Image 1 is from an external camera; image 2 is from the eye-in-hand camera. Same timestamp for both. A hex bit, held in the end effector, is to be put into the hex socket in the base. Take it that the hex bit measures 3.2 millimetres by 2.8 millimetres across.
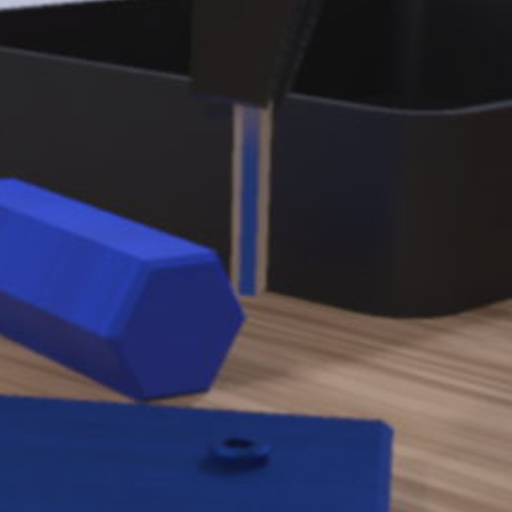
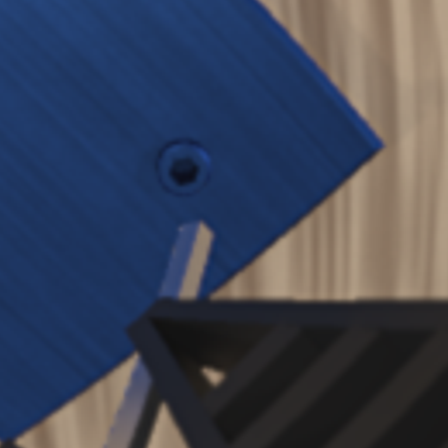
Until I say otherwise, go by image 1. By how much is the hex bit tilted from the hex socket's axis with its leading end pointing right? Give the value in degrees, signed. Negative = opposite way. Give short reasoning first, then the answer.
Leading end at (248, 289)
10 mm back along its center line: (250, 194)
If it were straight, that would be at (254, 182)
The difference has a component of 3.0 px left
At about 11.09 px/mm, that's 3.0 / 11.09 = 0.3 mm
Its rear end leans asin(0.3 / 10) = 2° that way, so its leading end points right
Final answer: 2
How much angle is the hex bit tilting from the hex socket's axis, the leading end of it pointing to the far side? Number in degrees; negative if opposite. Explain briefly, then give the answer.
If it were straight, the hex bit would be seen about 76° from end-on
It's seen about 58° from end-on
Its rear end leans 76 - 58 = 18° to the near side, so its leading end points to the far side
Final answer: 18
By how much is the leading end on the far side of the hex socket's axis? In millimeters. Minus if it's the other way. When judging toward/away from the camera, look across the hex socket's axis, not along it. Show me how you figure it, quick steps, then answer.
Image 1: leading end at (248, 289), hex socket at (238, 443)
Image 2: leading end at (195, 234), hex socket at (184, 171)
Let g be the gap along the axis, d the offset away from image 1's camera, and s the offset to the right in image 1
s ≈ 0.1 mm
In image 1 it looks 14.3 mm out along the axis: 0.95 g + 0.31 d = 14.3
In image 2 it looks 0.0 mm across the axis (right is positive): 0.81 d + 0.58 s = 0.0
Solving: g = 15.1 mm, d = -0.1 mm
Final answer: -0.1
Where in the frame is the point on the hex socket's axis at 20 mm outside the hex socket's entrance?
(250, 236)
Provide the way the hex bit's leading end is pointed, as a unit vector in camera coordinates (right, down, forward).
[0.04, 0.77, 0.64]
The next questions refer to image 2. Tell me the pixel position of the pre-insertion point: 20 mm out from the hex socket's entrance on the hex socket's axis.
(199, 259)
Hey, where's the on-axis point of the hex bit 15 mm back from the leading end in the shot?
(158, 355)
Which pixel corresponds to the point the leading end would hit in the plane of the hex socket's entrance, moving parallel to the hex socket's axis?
(184, 171)
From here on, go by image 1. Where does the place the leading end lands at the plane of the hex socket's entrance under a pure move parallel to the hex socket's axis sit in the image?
(239, 443)
